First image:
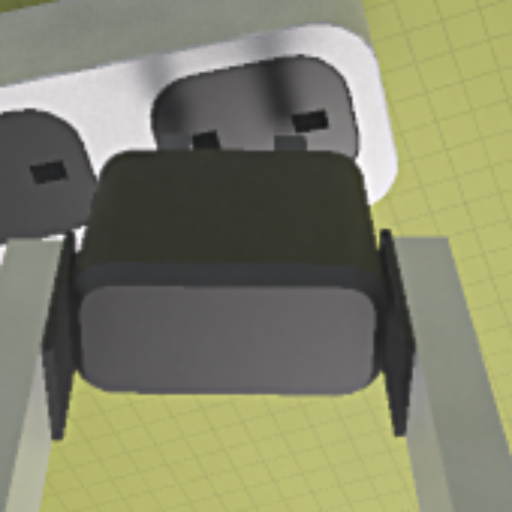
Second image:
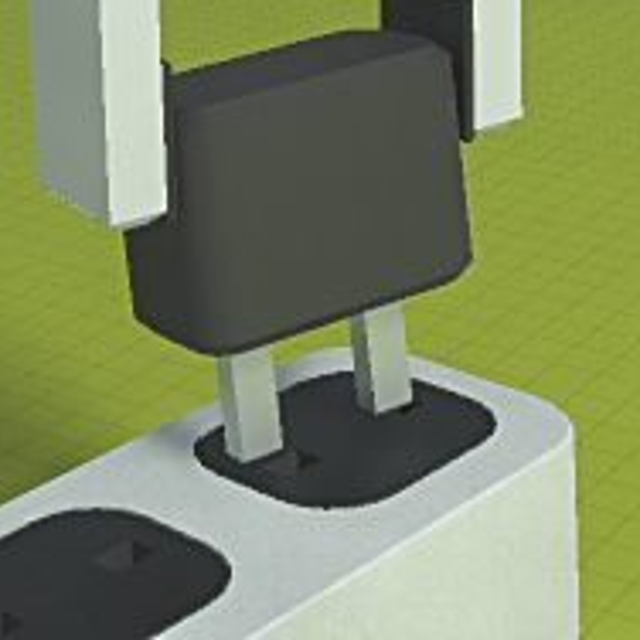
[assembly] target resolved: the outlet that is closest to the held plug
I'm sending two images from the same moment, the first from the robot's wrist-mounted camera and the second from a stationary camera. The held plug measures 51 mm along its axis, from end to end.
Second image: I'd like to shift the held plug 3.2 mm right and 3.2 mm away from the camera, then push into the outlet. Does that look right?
Not yet. Tilt the held plug's tail end 4° right and 3° toward the camera, pivoting on its tip. Roll it 13° counterclockwise, as seen from its tail end. Then make that move, and push it straight in.

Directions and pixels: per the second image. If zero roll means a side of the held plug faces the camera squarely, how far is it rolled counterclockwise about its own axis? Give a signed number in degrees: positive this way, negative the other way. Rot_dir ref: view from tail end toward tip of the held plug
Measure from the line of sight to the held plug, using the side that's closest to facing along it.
33
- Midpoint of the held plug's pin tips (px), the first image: (233, 142)
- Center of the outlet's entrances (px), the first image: (255, 132)
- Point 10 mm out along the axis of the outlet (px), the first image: (257, 165)
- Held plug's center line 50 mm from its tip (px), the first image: (227, 336)
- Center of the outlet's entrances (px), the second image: (345, 434)
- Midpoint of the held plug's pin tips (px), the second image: (321, 429)
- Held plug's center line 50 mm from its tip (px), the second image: (279, 73)
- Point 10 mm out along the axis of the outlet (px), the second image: (342, 366)
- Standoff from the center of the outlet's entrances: 2.2 mm
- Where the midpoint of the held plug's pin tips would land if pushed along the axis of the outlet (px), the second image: (322, 445)
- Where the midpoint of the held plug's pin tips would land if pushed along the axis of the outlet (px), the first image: (233, 135)

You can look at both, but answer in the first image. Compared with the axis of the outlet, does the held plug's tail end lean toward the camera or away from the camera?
Toward

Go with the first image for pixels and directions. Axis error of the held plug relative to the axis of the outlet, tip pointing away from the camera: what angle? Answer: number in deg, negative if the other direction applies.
5
